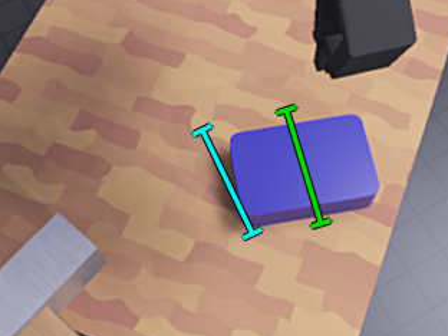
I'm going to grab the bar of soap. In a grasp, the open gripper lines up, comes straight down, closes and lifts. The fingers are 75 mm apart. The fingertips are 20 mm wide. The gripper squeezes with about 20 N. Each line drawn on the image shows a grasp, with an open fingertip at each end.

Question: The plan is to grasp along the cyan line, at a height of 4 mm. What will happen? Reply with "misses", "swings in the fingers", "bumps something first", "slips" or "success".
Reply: slips
